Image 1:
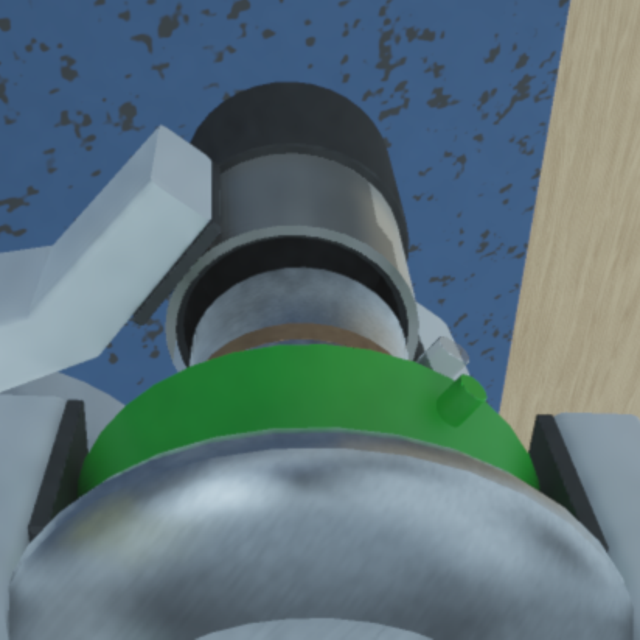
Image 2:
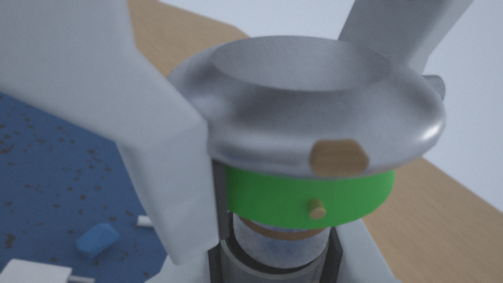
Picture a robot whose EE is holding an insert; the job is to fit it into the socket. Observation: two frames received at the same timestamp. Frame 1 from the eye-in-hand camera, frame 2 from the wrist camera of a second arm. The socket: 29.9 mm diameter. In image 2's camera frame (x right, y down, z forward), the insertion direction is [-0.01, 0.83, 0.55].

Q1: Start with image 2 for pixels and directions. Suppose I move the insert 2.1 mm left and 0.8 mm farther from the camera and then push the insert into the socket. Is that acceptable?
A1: Yes. It's already straight, so go ahead.
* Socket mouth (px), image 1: (291, 334)
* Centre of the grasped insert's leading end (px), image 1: (297, 351)
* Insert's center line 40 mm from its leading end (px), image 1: (308, 613)
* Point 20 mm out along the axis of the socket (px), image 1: (294, 440)
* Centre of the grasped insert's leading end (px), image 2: (280, 227)
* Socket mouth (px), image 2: (273, 227)
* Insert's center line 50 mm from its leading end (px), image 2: (296, 72)
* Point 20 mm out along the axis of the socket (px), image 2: (277, 179)
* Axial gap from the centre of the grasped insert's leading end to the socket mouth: 1.2 mm
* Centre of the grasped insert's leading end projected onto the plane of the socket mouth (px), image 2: (279, 230)
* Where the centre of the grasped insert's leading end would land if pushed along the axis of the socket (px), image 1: (297, 346)
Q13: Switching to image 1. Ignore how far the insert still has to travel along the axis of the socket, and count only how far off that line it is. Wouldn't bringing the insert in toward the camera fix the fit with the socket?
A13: Yes
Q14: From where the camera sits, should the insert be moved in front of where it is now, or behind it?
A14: in front
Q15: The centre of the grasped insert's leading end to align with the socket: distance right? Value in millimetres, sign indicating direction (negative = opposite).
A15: -0.8
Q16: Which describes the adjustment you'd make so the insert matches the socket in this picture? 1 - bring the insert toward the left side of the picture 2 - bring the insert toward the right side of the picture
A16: 1
